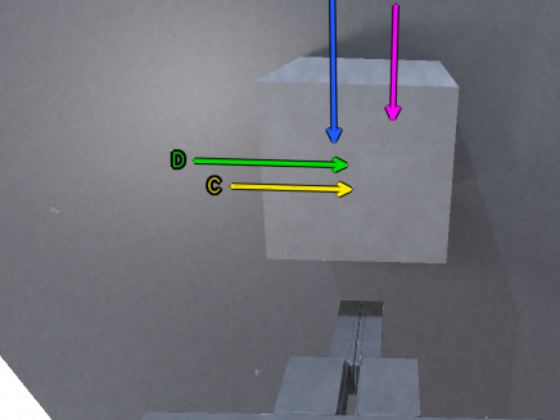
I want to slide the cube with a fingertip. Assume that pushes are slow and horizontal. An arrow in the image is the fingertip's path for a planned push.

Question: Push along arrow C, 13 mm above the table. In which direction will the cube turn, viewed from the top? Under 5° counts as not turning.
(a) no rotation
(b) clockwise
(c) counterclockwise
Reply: c
